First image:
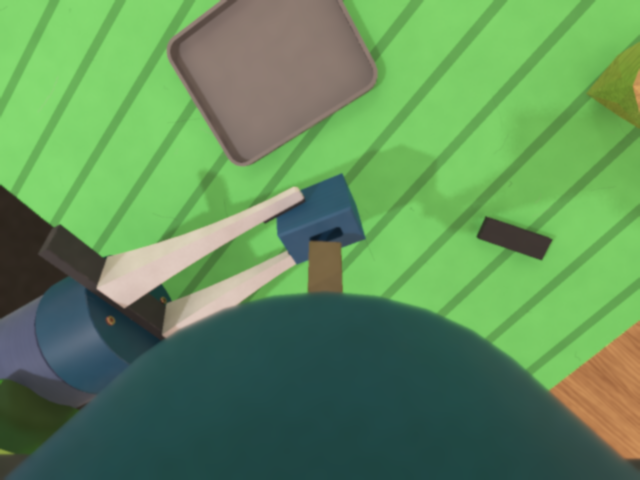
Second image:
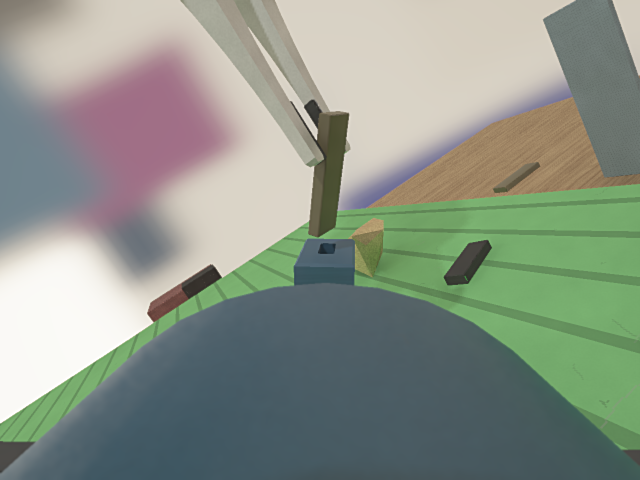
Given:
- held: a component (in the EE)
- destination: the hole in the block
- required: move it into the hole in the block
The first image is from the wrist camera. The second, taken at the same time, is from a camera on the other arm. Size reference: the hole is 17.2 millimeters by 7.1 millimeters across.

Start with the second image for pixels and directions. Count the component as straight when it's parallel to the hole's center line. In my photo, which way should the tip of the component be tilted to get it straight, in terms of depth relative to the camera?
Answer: Toward the camera

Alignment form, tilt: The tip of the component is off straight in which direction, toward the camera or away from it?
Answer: The tip is off straight by 10° away from the camera.

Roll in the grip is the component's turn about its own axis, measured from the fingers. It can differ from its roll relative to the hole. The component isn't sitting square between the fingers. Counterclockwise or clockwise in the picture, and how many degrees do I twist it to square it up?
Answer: Counterclockwise, 3°

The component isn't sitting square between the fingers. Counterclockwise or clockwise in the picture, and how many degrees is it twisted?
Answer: Clockwise, 3°

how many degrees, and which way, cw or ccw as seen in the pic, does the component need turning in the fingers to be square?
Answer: 3° ccw

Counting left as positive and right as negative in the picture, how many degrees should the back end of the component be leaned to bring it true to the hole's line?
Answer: 6°

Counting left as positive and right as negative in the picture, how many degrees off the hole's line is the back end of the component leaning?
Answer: -6°

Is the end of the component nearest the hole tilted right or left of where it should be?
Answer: left

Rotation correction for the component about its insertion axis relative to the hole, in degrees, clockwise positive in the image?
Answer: -25

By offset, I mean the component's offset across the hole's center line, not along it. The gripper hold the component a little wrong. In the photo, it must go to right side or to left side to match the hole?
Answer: Right side
